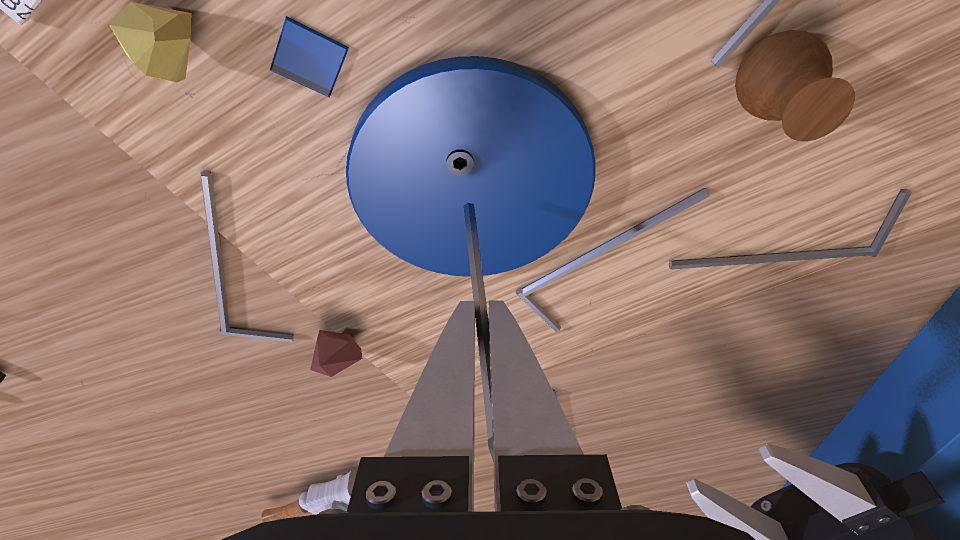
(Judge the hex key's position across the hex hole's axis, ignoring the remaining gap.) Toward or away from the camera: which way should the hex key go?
Toward the camera
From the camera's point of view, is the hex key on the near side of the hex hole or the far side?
The far side.
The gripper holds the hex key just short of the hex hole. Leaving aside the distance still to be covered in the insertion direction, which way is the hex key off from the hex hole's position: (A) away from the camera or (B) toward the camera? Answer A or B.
A
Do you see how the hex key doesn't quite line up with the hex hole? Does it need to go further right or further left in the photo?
It needs to go further left.
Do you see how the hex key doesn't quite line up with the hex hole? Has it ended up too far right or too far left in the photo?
It's ended up too far right.
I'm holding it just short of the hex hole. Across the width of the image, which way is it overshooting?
To the right.
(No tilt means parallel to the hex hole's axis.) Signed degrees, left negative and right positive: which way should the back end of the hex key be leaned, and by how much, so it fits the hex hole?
-3°
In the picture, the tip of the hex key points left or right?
left
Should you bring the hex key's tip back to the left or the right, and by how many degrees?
The right, 3°
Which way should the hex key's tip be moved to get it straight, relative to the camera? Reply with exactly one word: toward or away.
away
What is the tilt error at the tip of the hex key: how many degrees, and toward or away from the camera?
5° toward the camera
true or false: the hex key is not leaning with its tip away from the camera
true
